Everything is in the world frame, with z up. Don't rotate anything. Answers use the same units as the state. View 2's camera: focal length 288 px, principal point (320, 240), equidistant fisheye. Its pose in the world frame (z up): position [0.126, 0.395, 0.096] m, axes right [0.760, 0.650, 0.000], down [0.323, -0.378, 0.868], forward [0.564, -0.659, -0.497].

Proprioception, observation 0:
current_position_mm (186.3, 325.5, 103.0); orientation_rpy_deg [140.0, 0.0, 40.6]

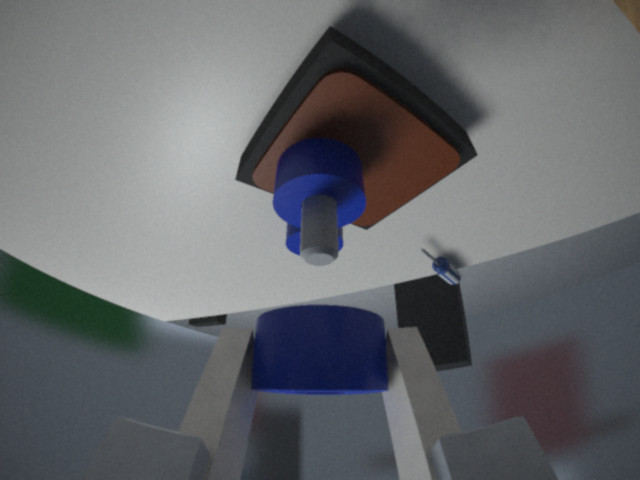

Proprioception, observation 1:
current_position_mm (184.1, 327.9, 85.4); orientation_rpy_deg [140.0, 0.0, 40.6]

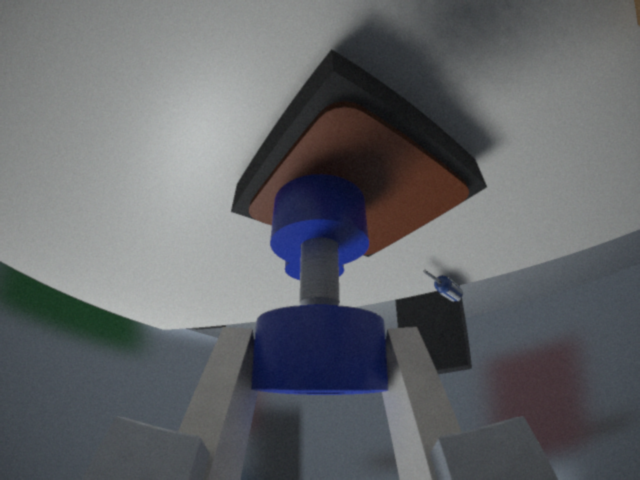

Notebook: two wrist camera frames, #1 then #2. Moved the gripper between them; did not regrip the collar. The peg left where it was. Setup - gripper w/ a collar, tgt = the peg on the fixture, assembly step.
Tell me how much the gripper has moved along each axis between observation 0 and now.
(-2.2, 2.4, -17.6)
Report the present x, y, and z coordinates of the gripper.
(184.1, 327.9, 85.4)
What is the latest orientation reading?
[140.0, 0.0, 40.6]
